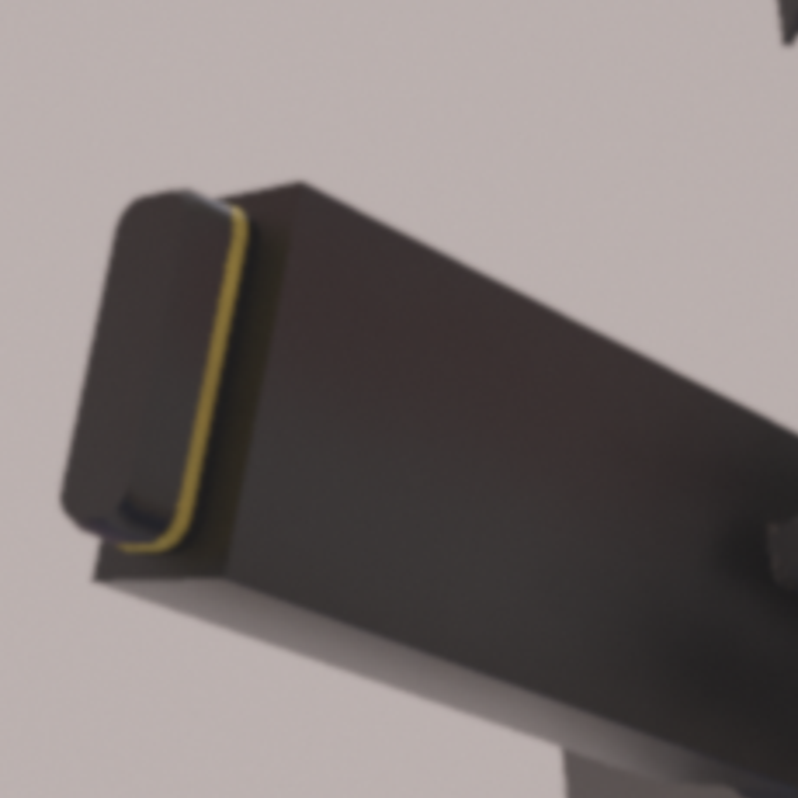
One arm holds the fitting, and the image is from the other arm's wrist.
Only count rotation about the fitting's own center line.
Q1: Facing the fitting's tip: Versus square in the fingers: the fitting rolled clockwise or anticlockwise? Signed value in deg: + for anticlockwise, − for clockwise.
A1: -18

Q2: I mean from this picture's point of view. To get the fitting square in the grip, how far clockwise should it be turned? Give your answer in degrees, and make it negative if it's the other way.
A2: -18

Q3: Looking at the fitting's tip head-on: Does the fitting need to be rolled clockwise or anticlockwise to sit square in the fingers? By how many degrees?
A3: anticlockwise, 18°

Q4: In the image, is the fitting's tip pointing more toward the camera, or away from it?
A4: toward

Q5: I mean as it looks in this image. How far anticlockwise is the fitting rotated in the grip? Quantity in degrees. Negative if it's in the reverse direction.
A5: -18
